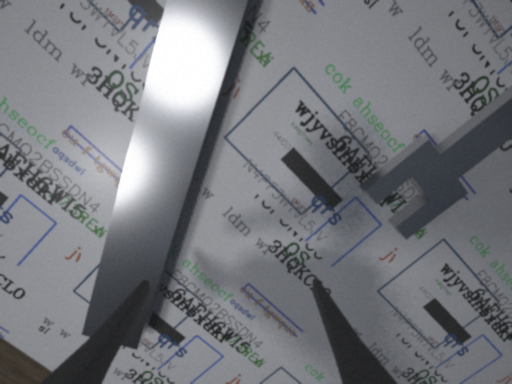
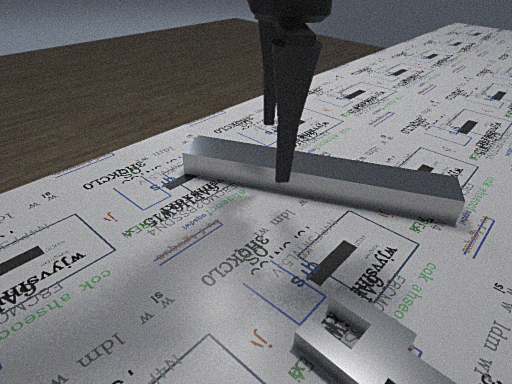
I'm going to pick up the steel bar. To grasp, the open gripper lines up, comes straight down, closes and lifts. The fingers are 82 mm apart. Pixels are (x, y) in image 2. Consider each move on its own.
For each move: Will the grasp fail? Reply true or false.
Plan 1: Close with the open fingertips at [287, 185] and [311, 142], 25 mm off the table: true
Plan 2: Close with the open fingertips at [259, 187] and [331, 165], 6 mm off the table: true
